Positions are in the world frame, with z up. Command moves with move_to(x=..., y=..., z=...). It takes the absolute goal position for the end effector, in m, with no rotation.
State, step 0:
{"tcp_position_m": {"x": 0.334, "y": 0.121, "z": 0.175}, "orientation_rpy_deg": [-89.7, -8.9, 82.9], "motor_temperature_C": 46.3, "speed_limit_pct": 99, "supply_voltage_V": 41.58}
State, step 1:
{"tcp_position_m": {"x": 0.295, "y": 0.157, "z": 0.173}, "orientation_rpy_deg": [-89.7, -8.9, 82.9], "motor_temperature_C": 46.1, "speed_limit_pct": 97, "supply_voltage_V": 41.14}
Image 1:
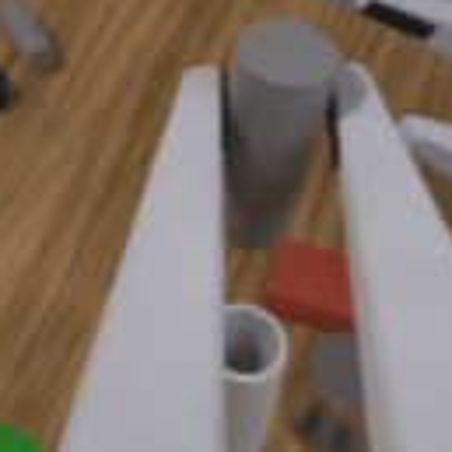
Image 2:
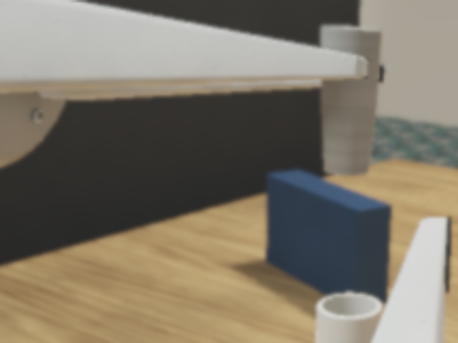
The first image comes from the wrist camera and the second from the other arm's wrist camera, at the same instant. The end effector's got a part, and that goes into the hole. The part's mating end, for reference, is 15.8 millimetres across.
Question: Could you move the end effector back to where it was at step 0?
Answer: move_to(x=0.334, y=0.121, z=0.175)
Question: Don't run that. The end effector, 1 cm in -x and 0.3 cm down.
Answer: move_to(x=0.285, y=0.157, z=0.170)
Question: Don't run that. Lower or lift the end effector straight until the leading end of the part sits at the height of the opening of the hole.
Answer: move_to(x=0.295, y=0.157, z=0.134)
